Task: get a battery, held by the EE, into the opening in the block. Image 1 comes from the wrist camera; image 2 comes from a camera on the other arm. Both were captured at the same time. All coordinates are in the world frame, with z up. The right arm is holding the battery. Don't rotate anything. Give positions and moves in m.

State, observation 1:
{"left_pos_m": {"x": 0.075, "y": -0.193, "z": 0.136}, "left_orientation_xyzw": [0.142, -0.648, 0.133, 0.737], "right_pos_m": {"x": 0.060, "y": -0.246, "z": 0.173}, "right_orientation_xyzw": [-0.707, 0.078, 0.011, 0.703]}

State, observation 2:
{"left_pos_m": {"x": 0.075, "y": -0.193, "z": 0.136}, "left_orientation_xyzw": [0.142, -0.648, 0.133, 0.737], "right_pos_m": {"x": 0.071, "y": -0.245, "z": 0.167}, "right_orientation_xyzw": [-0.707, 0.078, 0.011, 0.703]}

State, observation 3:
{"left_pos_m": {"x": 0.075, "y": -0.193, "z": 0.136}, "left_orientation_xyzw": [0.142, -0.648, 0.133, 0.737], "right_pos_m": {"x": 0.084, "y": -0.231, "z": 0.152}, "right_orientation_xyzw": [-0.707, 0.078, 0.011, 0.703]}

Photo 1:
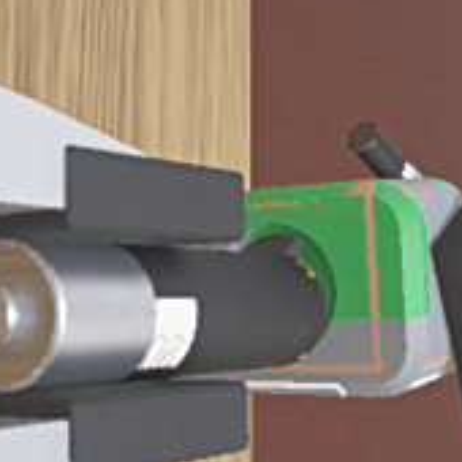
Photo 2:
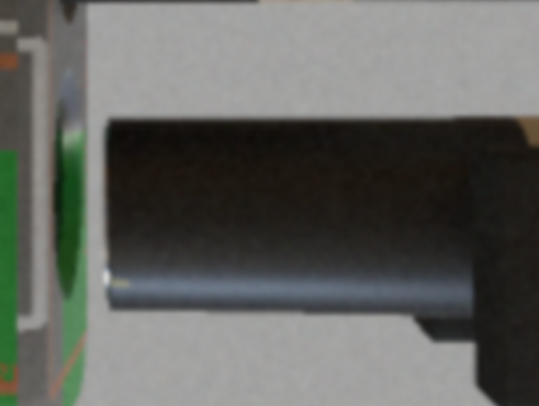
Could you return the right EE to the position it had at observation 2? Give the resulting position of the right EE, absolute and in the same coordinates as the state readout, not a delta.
{"x": 0.071, "y": -0.245, "z": 0.167}
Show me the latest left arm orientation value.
[0.142, -0.648, 0.133, 0.737]
